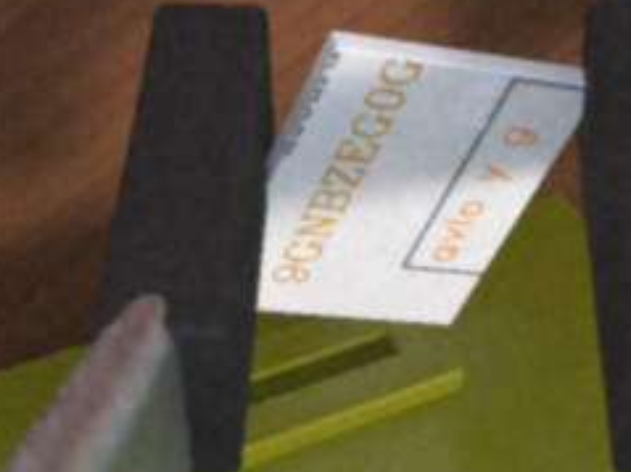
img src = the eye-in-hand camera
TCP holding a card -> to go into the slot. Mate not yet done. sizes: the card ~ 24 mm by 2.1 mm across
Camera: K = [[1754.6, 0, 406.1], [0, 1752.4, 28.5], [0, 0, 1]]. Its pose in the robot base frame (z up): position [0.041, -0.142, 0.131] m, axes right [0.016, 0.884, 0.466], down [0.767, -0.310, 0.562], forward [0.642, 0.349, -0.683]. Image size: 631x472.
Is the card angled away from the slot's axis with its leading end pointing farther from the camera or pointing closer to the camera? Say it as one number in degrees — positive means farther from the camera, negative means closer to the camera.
+2
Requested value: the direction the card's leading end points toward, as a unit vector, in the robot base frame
[0.92, -0.36, -0.17]
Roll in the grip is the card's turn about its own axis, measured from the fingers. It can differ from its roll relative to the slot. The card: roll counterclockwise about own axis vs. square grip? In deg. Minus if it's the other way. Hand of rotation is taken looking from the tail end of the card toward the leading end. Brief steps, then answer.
Across its leading end, its midline runs from (204, 297) to (445, 316)
Square in the fingers, that would run from (204, 272) to (449, 341)
So it's rolled about 14° counterclockwise
Final answer: +14
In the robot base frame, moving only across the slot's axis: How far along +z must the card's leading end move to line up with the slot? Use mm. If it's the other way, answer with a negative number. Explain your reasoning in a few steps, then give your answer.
Move right ≈ -4.7 mm, along [0.09, 0.89, 0.46]
Move farther from the camera ≈ -2.4 mm, along [0.04, 0.46, -0.89]
z: -4.7 × 0.46 + -2.4 × -0.89 = 0.0 mm
Final answer: 0.0
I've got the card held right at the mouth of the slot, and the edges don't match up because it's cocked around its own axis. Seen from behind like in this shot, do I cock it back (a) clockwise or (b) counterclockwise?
b
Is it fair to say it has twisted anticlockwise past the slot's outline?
No
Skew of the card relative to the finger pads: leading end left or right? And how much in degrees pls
Left, 22°
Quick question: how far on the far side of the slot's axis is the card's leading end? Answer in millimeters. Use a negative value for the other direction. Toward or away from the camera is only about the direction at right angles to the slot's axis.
+2.4
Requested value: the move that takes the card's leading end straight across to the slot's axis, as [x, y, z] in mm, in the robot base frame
[-0.5, -5.2, 0.0]
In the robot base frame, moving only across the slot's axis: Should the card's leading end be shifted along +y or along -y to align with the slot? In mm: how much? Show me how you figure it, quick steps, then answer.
Move right ≈ -4.7 mm, along [0.09, 0.89, 0.46]
Move farther from the camera ≈ -2.4 mm, along [0.04, 0.46, -0.89]
y: -4.7 × 0.89 + -2.4 × 0.46 = -5.3 mm
Final answer: -y, 5.3 mm
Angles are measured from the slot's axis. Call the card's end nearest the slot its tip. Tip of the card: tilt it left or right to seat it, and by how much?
Right by 18°
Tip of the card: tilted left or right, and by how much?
Left by 18°
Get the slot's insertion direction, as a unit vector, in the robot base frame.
[1.00, -0.10, 0.00]
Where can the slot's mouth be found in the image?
(274, 381)
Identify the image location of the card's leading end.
(329, 307)
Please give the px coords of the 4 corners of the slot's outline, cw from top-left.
(145, 415), (385, 332), (397, 350), (155, 435)
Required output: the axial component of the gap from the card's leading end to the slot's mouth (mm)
7.6 mm
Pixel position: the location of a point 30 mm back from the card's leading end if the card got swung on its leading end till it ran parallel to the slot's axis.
(344, 49)
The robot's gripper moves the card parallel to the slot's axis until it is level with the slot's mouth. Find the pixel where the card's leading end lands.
(325, 364)
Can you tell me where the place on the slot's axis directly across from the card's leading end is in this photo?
(276, 325)
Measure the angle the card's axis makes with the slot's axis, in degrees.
19°
